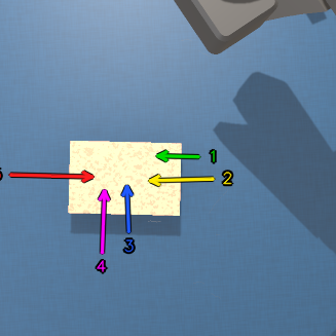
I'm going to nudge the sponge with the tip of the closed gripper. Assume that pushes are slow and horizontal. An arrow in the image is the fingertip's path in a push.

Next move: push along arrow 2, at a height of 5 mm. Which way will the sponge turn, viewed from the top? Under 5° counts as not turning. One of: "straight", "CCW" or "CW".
straight
